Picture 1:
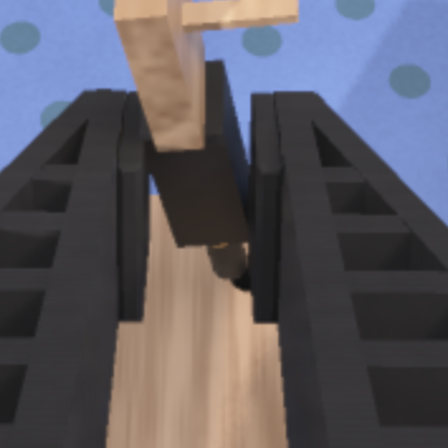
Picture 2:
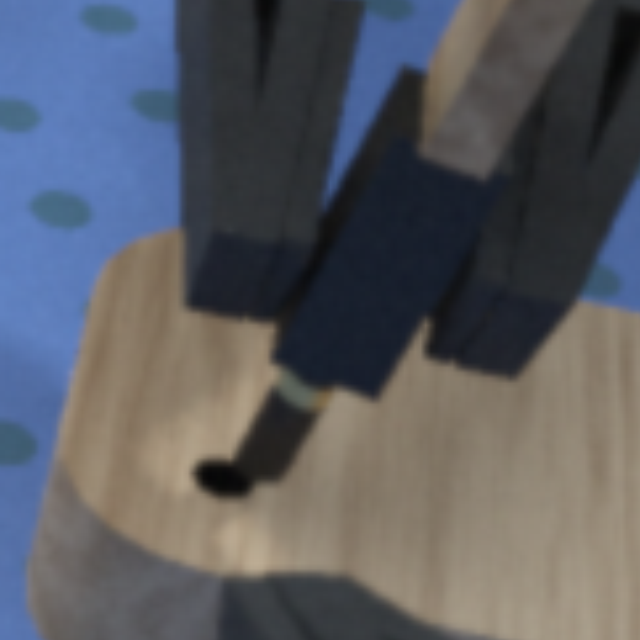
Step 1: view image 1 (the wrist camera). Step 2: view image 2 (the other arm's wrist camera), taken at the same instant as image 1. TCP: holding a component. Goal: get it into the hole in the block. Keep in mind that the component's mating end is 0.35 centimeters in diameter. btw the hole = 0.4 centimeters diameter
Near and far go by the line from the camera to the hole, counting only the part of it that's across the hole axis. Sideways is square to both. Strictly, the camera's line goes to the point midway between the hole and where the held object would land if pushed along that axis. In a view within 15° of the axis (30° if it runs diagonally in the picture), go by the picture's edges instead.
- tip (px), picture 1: (230, 264)
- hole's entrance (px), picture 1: (249, 273)
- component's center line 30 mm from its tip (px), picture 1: (177, 82)
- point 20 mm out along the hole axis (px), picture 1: (257, 163)
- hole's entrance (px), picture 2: (223, 478)
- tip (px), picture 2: (259, 465)
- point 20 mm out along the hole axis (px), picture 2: (300, 223)
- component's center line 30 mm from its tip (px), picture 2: (475, 85)
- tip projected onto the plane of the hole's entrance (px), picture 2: (252, 485)
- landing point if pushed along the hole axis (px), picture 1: (229, 273)

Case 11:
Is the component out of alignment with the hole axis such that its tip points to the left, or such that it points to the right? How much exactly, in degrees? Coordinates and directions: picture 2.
left, 9 deg

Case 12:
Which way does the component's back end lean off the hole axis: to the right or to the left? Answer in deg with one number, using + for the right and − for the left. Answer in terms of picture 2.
+9

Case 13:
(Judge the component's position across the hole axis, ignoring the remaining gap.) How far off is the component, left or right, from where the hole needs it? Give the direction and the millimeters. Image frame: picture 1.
2 mm left

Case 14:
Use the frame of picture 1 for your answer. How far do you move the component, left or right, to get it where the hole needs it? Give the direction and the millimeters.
2 mm right
